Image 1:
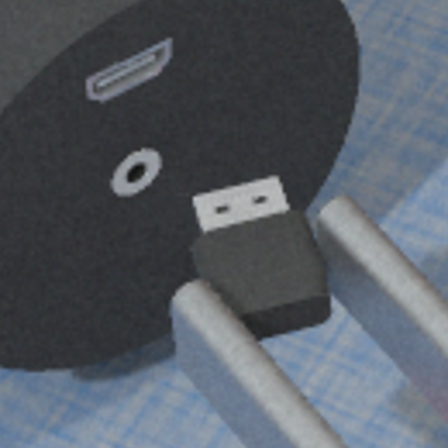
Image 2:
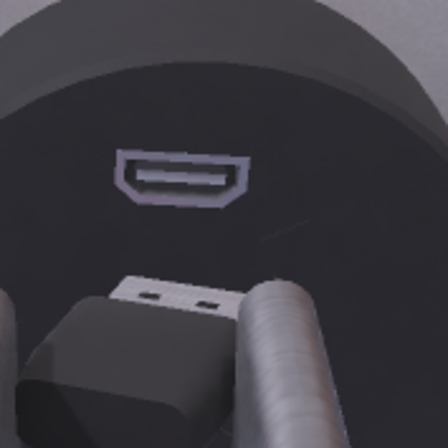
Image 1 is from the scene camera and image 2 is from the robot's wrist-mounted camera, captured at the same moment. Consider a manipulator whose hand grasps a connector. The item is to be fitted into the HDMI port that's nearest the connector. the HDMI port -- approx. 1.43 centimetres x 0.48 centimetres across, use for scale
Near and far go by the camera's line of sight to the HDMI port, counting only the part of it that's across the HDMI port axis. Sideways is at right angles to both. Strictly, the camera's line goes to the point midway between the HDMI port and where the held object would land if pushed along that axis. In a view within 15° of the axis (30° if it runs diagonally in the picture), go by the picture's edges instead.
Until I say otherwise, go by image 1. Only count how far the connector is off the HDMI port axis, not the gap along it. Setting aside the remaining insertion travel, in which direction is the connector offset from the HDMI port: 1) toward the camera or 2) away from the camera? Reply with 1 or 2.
2
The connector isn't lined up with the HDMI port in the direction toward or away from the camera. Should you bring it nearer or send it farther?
Nearer
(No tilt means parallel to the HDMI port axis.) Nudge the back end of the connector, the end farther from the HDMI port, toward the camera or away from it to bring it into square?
Away from it
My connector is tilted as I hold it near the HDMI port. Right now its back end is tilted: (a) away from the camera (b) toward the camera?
b
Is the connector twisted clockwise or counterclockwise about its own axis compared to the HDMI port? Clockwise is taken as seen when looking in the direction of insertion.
counterclockwise
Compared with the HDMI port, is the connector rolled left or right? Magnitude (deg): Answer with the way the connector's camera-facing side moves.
left, 4°
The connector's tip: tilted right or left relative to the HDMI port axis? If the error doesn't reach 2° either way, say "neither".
right
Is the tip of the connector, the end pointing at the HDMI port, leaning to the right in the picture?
Yes
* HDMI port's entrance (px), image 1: (129,73)
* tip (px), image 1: (235,194)
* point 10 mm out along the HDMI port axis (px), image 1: (161,109)
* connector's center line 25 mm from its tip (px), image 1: (274,311)
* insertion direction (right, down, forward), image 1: [-0.57, -0.57, 0.59]
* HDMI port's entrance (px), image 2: (181,179)
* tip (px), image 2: (190,303)
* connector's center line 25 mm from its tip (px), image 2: (106,416)
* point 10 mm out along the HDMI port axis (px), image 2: (184,211)
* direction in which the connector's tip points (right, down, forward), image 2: [0.34, -0.41, 0.84]
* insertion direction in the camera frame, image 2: [0.00, -0.46, 0.89]
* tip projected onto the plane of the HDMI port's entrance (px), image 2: (180,186)
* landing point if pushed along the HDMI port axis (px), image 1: (129,77)
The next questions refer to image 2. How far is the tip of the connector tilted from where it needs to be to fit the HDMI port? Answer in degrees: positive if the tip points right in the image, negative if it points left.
+20°
